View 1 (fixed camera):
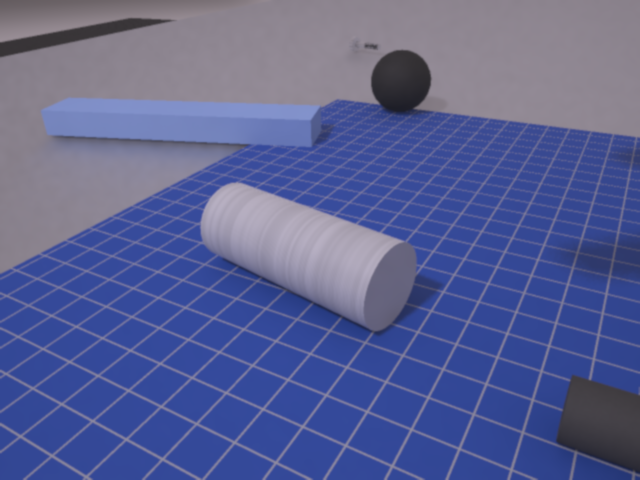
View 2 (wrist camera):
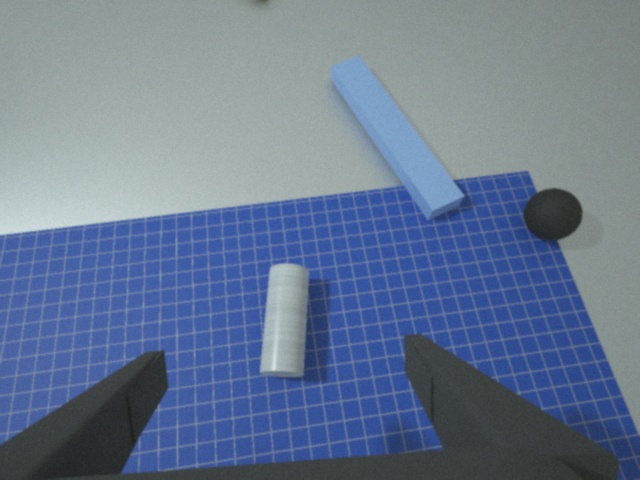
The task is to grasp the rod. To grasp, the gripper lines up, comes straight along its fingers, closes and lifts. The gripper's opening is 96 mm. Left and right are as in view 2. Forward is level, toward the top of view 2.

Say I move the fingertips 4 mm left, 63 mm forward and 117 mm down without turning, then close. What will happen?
It's held firmly, and lifts cleanly.

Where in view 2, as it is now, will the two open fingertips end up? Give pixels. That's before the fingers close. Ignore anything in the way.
(225, 302) and (360, 294)

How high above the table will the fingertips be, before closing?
12 mm

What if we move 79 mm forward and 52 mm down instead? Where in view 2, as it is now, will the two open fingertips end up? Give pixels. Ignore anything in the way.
(214, 243) and (376, 234)

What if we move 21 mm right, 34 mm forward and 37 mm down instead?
(241, 310) and (426, 299)

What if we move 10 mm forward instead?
(170, 344) and (402, 329)

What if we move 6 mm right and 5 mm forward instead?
(183, 354) and (417, 339)

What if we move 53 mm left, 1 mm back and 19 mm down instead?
(58, 378) and (278, 363)

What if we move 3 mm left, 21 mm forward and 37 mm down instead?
(191, 337) and (381, 325)

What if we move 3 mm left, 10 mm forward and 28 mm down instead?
(180, 356) and (384, 342)
